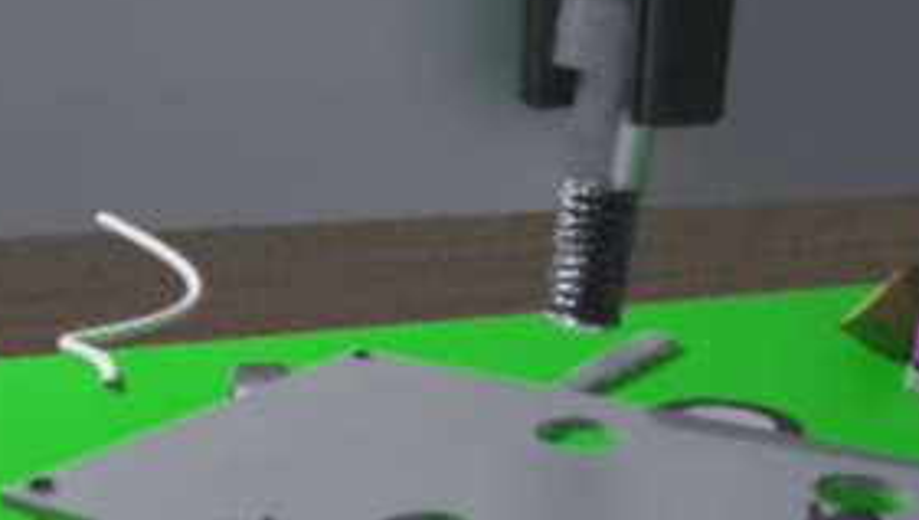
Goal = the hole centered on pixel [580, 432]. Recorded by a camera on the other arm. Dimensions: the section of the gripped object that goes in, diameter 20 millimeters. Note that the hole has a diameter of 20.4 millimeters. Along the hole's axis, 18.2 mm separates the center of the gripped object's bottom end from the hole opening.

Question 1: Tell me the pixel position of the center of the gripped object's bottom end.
(581, 321)
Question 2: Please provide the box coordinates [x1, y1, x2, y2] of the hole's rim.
[535, 417, 626, 449]
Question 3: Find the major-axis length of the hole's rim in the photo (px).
92 px
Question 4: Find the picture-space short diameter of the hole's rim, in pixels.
32 px
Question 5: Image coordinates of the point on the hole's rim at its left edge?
(534, 430)
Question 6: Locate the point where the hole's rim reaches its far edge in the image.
(581, 417)
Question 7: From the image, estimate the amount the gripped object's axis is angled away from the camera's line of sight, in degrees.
78 deg
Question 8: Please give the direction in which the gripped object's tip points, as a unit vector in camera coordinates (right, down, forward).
[-0.15, 0.91, 0.38]
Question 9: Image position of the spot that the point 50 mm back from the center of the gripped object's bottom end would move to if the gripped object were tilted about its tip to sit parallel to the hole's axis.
(593, 96)
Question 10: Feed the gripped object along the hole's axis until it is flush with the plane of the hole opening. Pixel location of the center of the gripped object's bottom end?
(577, 394)
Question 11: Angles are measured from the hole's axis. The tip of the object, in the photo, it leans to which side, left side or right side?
left
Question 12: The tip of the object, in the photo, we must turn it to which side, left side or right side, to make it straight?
right
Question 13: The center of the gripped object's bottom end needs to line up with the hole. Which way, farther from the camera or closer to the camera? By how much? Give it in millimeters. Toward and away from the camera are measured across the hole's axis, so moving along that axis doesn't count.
Closer, 26.6 mm
